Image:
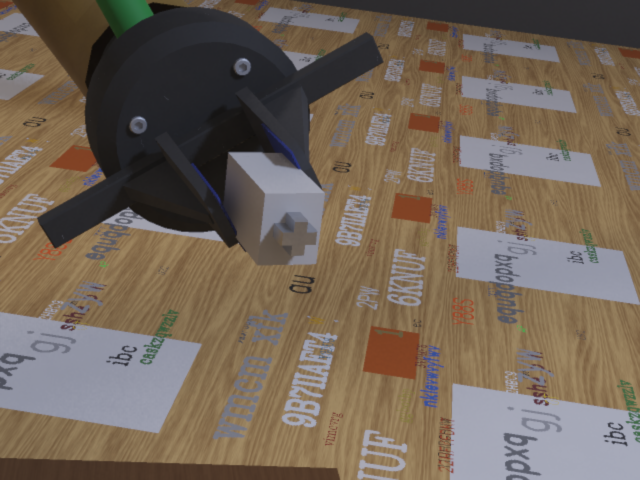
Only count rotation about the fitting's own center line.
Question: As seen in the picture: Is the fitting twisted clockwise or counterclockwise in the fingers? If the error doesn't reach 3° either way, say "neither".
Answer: clockwise

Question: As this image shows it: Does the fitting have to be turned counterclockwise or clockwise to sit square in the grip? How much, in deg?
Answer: 32° counterclockwise
